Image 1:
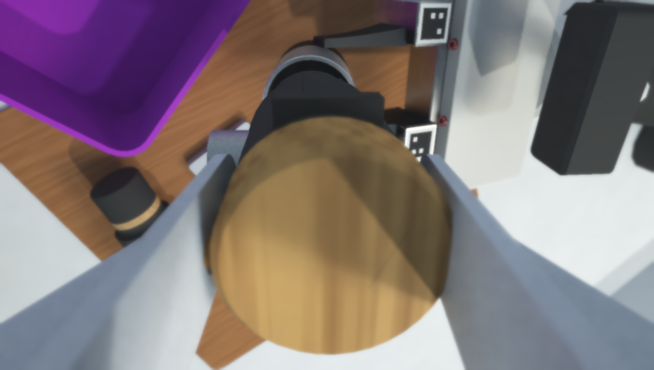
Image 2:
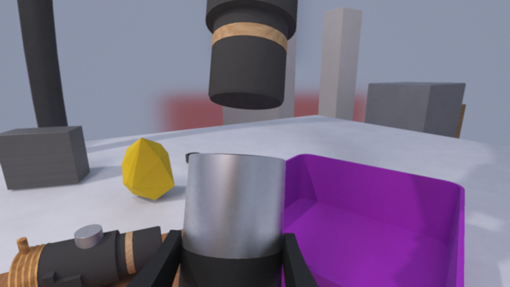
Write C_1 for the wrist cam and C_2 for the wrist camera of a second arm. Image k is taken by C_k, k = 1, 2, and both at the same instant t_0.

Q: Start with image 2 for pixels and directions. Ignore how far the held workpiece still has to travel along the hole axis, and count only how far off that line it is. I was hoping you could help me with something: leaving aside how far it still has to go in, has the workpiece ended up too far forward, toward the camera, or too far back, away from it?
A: forward
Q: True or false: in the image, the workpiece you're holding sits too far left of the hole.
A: False
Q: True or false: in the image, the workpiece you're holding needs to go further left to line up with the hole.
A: True
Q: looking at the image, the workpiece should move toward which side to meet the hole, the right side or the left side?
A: the left side
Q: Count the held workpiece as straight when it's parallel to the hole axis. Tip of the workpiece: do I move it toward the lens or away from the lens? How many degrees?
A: Toward the lens, 3°
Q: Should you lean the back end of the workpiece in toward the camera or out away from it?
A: away
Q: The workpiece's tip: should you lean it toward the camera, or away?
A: toward
